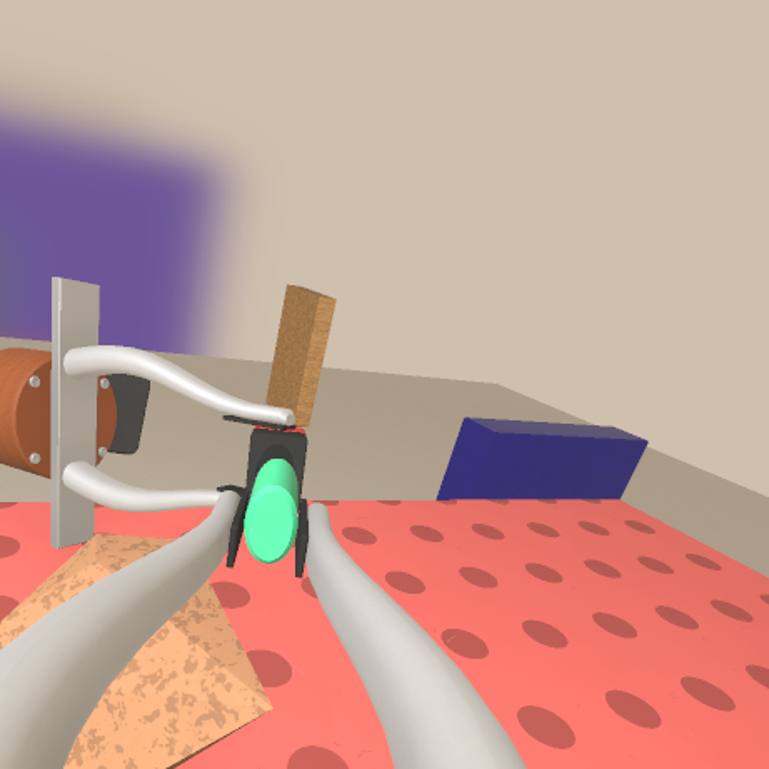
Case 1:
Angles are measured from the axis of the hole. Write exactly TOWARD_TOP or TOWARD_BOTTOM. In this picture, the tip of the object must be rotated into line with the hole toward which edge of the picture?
TOWARD_BOTTOM
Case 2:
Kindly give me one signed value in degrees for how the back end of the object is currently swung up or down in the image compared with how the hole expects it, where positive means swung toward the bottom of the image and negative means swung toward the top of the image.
+3°
